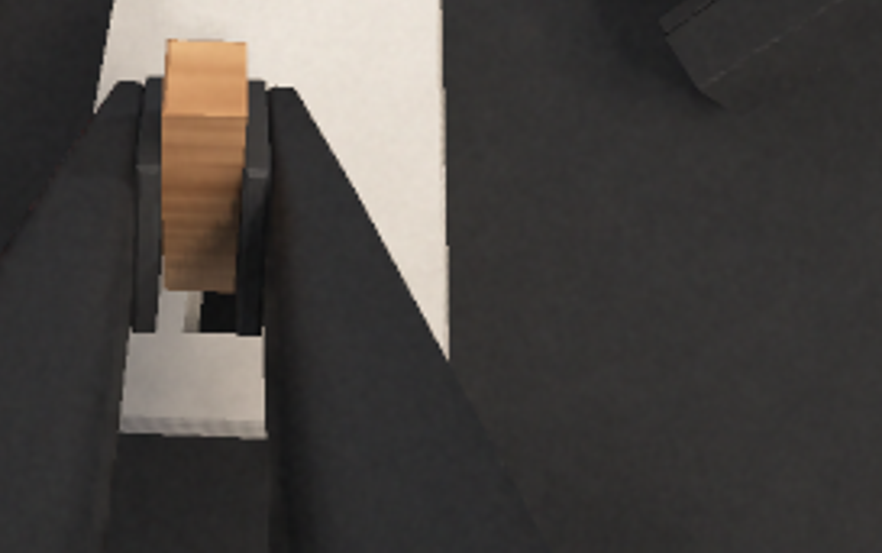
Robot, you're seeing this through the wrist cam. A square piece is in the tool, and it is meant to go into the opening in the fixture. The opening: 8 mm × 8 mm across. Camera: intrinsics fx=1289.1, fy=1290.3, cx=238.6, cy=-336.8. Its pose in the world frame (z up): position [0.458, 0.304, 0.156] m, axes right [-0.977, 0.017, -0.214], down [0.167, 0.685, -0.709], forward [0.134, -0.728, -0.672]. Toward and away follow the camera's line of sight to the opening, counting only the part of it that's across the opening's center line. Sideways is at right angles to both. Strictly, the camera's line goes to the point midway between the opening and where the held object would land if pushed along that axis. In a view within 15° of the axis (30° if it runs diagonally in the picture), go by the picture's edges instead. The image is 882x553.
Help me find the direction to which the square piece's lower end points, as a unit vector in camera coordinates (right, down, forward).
[-0.04, 0.75, 0.66]

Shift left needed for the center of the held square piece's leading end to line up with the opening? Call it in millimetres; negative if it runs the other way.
-0.2

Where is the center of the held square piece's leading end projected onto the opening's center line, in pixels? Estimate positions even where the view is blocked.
(200, 254)

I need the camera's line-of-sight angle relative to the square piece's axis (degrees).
24

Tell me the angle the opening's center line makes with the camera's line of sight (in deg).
24

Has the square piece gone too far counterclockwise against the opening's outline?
Yes

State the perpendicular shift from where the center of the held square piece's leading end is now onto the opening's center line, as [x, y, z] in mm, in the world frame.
[-0.1, -0.3, 0.0]

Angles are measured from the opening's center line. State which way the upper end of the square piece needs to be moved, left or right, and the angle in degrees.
Left, 14 degrees

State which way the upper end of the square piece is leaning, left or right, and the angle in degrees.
Right, 14 degrees

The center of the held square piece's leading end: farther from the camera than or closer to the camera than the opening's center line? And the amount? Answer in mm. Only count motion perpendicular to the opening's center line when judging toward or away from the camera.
0.2 mm closer

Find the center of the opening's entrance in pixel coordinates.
(222, 293)

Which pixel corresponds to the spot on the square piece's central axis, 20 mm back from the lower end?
(203, 159)

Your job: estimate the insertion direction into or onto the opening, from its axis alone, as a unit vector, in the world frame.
[0.00, 0.00, -1.00]

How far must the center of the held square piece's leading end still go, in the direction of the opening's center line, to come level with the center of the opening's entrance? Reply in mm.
10.6 mm

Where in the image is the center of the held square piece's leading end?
(199, 257)

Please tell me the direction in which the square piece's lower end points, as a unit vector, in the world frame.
[0.25, 0.04, -0.97]

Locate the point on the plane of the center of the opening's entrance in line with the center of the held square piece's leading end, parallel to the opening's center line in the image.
(222, 296)

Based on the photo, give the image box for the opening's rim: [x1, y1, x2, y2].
[182, 255, 261, 334]
